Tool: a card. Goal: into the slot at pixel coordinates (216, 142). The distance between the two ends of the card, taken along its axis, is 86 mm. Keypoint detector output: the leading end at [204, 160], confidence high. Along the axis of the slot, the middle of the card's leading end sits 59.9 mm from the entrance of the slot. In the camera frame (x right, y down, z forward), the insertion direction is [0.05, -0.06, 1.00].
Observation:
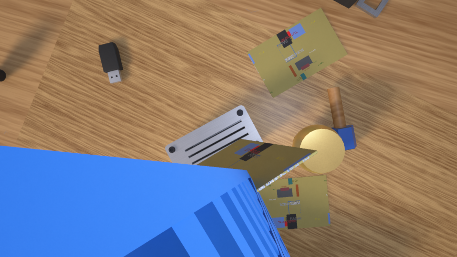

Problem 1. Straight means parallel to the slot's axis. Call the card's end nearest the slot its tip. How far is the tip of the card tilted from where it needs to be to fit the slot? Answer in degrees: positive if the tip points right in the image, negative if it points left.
-18°
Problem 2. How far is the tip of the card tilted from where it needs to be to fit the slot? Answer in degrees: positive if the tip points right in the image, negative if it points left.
-18°
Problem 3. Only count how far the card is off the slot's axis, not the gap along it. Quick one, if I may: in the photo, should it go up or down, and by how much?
Up, 5.0 mm
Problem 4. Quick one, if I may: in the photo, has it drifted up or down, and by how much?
Down, 5.0 mm
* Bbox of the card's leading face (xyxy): [168, 139, 239, 182]
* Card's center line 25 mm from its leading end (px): [213, 166]
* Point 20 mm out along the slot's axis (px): [214, 145]
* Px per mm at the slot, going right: 1.2
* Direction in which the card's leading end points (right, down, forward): [-0.26, -0.01, 0.96]
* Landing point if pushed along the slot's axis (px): [214, 148]
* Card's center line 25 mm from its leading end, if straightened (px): [198, 168]
